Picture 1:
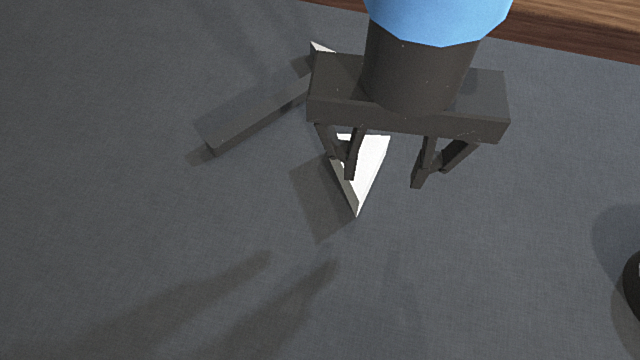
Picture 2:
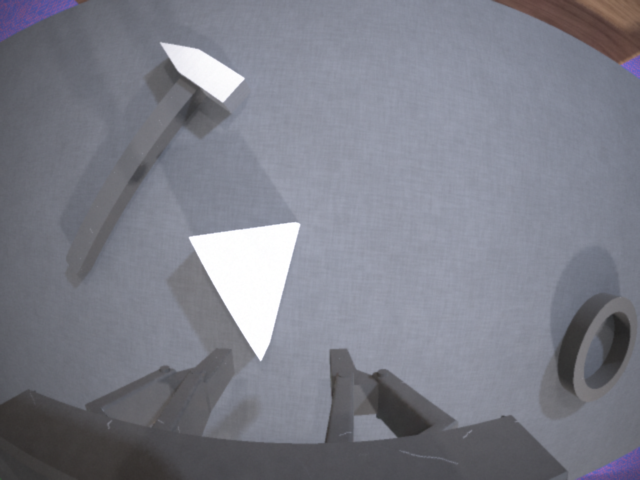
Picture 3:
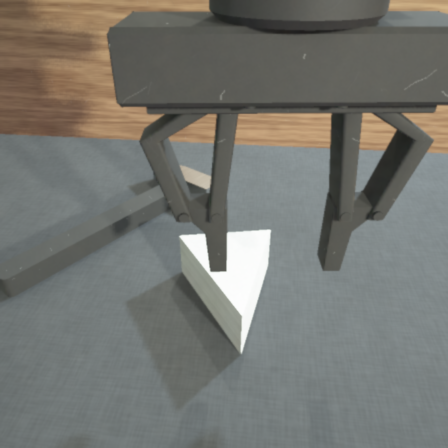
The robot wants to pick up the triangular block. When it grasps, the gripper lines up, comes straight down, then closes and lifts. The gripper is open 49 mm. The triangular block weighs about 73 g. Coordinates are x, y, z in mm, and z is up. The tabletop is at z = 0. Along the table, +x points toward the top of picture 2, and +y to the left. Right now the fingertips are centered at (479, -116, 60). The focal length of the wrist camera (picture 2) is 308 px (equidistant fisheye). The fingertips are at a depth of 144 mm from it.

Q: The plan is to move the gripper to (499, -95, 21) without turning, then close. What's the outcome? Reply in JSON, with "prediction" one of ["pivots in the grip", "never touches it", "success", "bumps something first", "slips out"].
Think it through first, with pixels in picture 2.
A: Open fingertips: (216, 304) and (293, 304)
Their height above the table: 21 mm
Way in: clear.
The fingers overlap it by 12 mm from their tips.
Width at the pads: 31 mm
Once gripped, the pads press on it about 20° from head-on.
Weight: about 73 g
Center of mass: (252, 272), 20 mm horizontally from the middle of where it's gripped
The pads can hold that.
Answer: {"prediction": "success"}

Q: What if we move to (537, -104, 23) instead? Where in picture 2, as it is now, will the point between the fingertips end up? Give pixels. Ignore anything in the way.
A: (266, 243)

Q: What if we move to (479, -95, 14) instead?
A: (257, 332)

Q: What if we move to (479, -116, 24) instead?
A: (287, 338)

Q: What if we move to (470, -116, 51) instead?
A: (283, 370)

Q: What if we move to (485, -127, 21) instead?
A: (305, 328)

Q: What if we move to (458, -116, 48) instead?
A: (284, 387)
